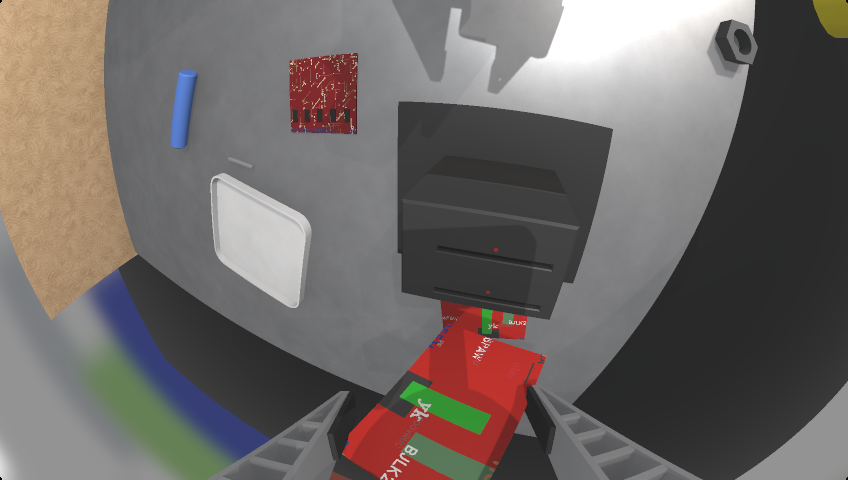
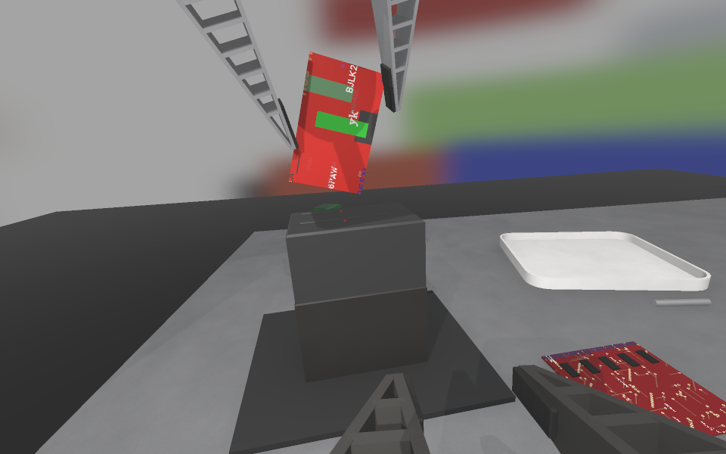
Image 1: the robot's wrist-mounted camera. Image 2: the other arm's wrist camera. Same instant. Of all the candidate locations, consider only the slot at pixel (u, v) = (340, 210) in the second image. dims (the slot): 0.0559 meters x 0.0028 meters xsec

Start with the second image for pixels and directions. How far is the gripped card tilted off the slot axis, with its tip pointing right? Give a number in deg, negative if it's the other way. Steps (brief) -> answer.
Tip at (325, 188)
50 mm back along its center line: (339, 118)
If it were straight, that would be at (318, 116)
The difference has a component of 20.3 px right
At about 1.44 px/mm, that's 20.3 / 1.44 = 14.1 mm
Its rear end leans asin(14.1 / 50) = 16° that way, so its tip points left
Answer: -16
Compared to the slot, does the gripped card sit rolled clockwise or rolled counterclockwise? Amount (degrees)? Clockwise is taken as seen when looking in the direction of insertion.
5° counterclockwise
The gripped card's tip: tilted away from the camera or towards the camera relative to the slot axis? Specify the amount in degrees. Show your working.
If it were straight, the gripped card would be seen about 81° from end-on
It's seen about 82° from end-on
Its rear end leans 82 - 81 = 1° away from the camera, so its tip points towards the camera
Answer: 1° towards
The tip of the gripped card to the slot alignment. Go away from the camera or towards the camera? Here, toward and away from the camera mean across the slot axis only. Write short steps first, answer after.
The second image: tip at (325, 188), slot at (340, 210)
The first image: tip at (495, 340), slot at (486, 299)
Let g be the gap along the axis, d the offset away from the second image's camera, and s the offset to the right in the second image
s ≈ -9.2 mm
In the second image it looks 17.1 mm out along the axis: 0.97 g + 0.23 d = 17.1
In the first image it looks 19.6 mm out along the axis: 0.62 g + 0.78 d - 0.05 s = 19.6
Solving: g = 14.6 mm, d = 13.0 mm
Answer: Towards
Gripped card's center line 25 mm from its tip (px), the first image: (474, 375)
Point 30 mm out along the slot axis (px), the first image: (478, 341)
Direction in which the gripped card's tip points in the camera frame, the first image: [0.54, -0.40, 0.74]
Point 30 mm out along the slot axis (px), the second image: (336, 167)
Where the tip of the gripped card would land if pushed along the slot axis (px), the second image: (327, 207)
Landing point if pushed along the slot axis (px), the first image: (498, 321)
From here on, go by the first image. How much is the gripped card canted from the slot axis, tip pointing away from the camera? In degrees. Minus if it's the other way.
0
